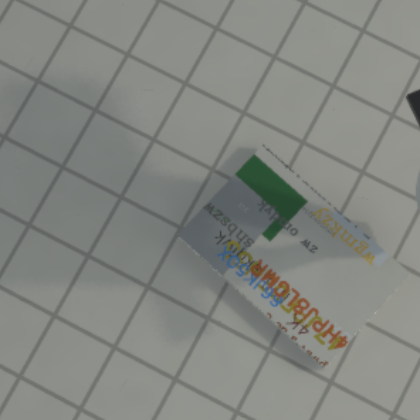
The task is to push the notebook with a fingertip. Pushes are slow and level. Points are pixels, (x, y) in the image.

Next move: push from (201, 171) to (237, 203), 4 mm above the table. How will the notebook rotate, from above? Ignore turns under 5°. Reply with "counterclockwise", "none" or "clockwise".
none
